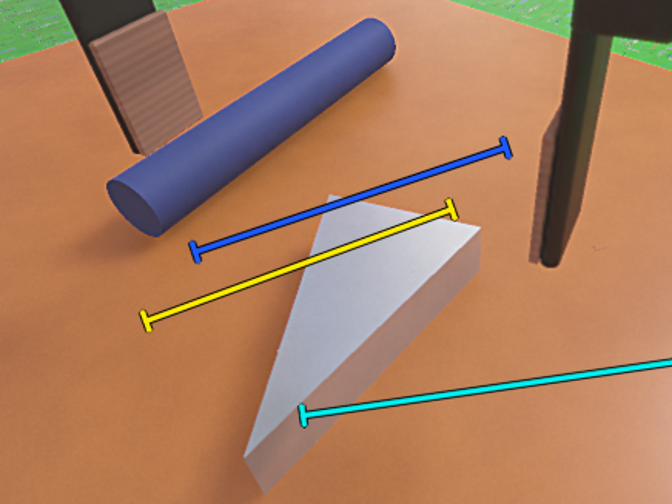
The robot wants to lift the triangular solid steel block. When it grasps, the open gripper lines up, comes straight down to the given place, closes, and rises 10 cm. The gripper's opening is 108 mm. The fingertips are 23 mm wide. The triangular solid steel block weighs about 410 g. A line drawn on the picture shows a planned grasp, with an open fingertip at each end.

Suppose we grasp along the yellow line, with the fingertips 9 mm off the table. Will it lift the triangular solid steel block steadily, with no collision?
No
